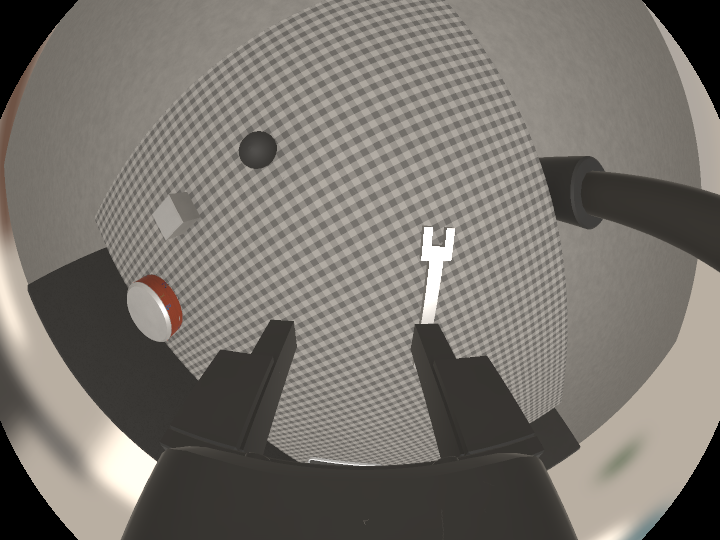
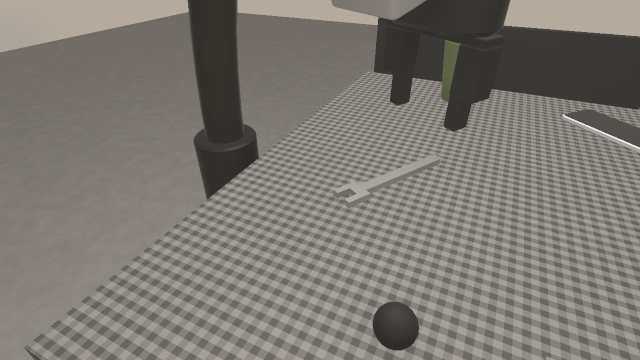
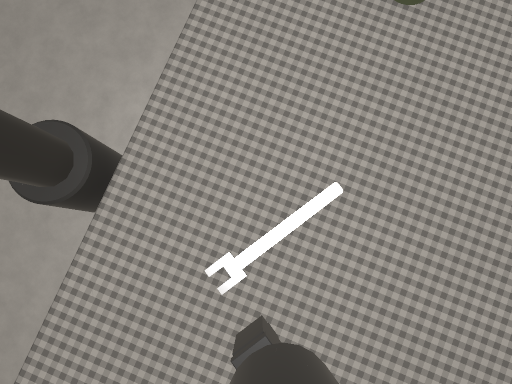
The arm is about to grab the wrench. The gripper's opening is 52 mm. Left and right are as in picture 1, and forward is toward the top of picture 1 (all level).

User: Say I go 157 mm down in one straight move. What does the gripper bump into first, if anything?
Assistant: The table
